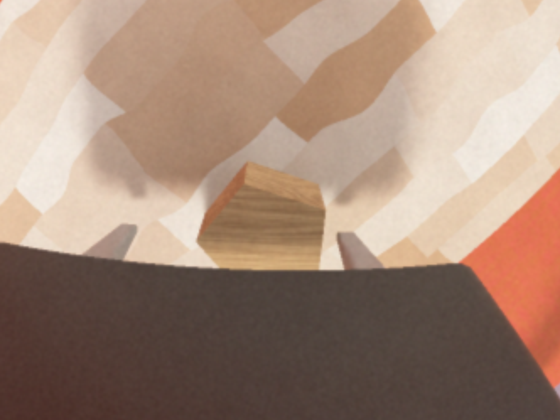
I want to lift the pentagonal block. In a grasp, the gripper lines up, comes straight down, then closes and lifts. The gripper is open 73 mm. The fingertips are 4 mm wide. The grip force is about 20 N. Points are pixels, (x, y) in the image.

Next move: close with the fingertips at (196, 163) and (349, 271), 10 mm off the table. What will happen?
It's held firmly, and lifts cleanly.
